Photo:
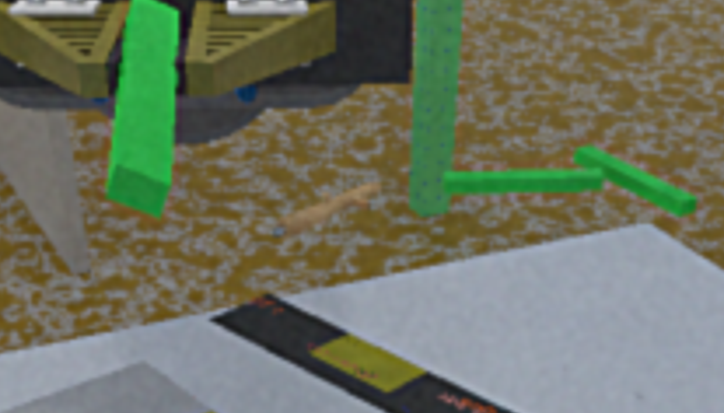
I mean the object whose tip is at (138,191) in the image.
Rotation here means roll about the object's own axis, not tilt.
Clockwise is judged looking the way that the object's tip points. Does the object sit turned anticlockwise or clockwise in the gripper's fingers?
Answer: anticlockwise

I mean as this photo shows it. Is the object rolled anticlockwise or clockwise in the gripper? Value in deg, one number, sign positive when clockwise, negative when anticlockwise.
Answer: 23
